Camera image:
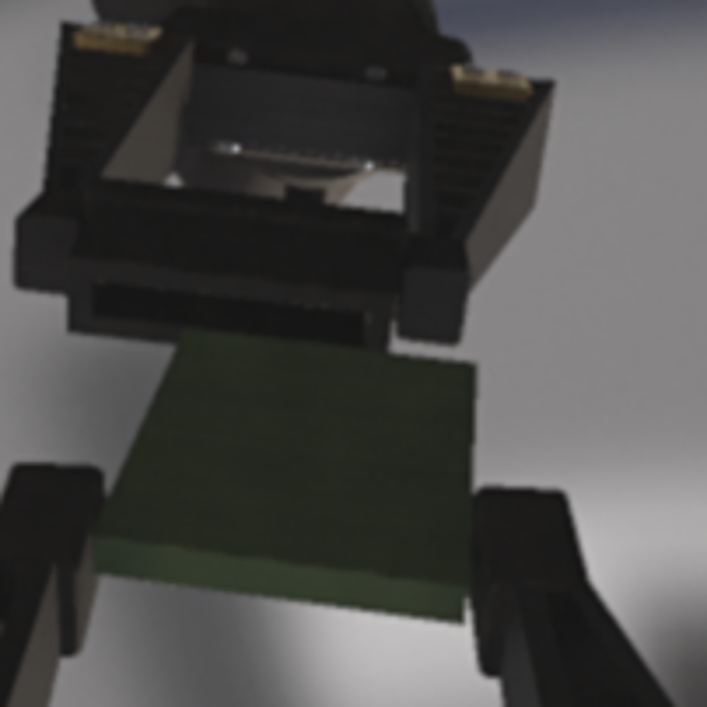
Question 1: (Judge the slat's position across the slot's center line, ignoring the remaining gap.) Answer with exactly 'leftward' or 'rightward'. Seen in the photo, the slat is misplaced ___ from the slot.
rightward
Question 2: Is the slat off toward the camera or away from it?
toward
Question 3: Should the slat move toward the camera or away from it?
away
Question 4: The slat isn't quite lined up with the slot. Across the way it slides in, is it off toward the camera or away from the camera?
toward
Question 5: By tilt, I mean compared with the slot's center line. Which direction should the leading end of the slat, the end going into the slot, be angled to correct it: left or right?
left
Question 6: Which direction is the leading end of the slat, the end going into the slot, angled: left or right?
right
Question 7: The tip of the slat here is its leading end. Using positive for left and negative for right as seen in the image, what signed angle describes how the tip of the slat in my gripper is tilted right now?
-5°
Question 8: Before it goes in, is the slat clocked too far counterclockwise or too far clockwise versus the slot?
counterclockwise
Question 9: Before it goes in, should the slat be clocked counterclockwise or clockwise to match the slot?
clockwise
